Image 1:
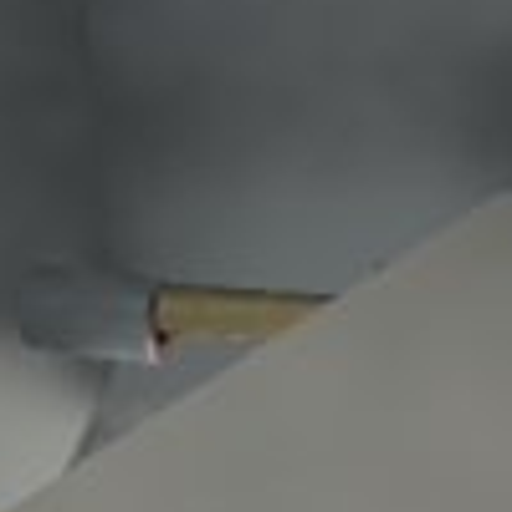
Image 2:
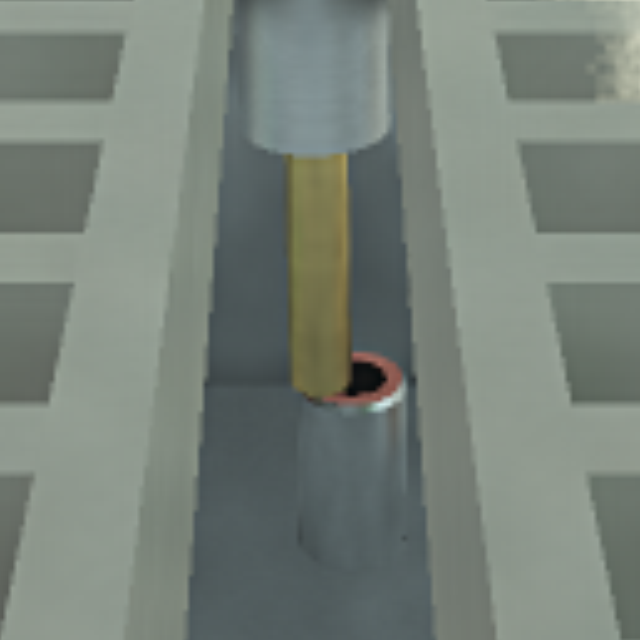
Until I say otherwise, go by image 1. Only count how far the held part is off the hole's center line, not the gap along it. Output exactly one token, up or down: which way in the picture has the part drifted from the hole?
up
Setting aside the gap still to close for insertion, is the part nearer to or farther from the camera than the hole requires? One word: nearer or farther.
nearer
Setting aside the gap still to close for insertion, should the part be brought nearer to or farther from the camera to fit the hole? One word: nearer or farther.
farther
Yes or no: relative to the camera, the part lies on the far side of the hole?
No
